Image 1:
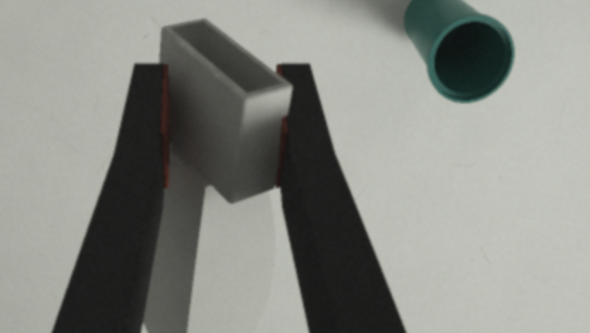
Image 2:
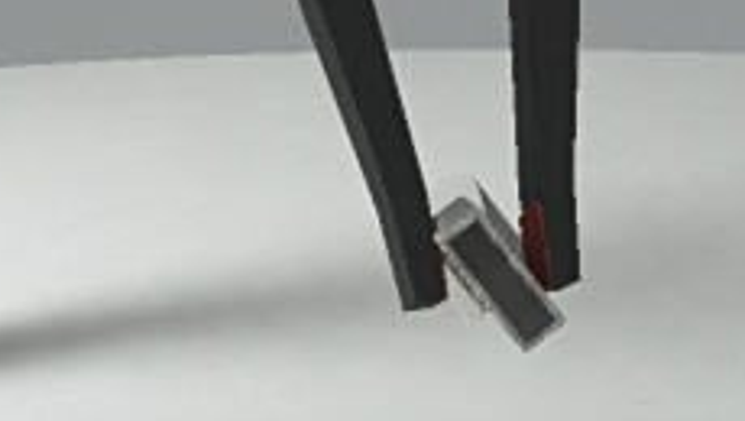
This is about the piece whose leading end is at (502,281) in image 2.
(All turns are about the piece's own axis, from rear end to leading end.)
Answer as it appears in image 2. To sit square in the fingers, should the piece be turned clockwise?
Yes

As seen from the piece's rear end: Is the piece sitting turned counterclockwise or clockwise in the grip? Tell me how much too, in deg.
Clockwise, 32°

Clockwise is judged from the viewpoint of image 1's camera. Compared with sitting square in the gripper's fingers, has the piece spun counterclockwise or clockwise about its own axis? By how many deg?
Counterclockwise, 32°
